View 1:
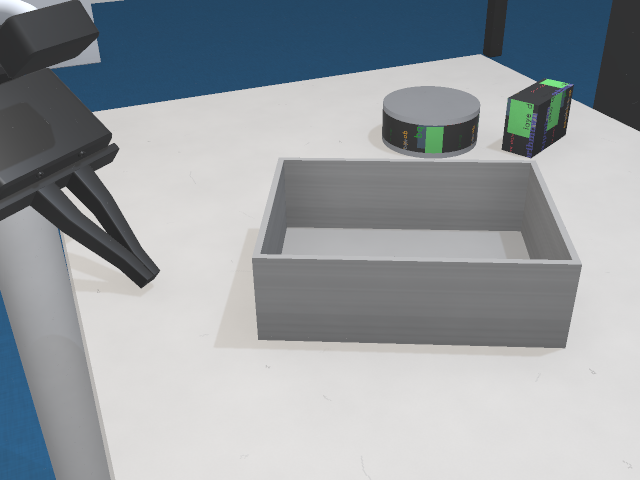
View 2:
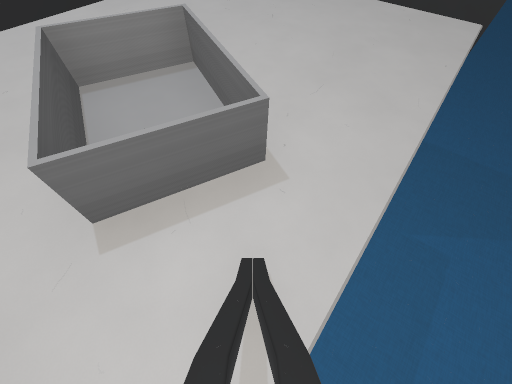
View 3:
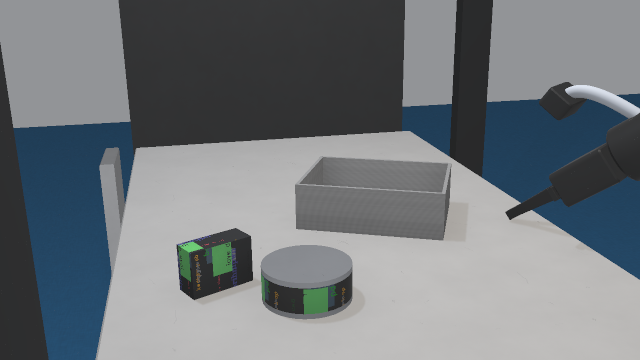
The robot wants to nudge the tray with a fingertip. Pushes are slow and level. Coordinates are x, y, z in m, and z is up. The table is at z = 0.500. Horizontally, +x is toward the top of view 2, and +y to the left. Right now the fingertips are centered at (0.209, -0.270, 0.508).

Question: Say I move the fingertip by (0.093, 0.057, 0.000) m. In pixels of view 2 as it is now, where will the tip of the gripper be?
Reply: (180, 147)

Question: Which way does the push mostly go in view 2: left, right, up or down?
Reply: up

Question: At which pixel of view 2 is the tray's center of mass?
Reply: (151, 100)

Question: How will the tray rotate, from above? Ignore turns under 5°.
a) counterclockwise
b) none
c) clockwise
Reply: b
